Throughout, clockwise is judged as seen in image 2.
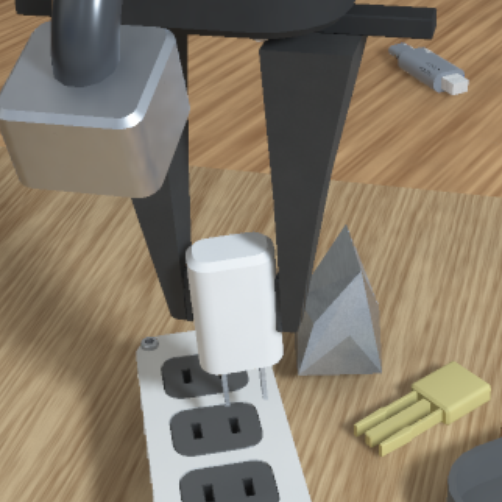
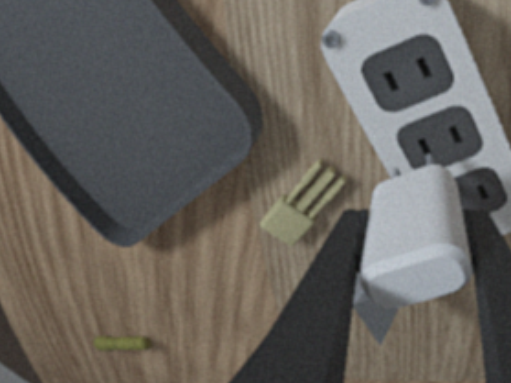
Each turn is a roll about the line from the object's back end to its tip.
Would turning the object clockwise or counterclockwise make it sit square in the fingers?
Clockwise

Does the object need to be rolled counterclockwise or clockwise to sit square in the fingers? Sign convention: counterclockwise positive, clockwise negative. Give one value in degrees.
-22
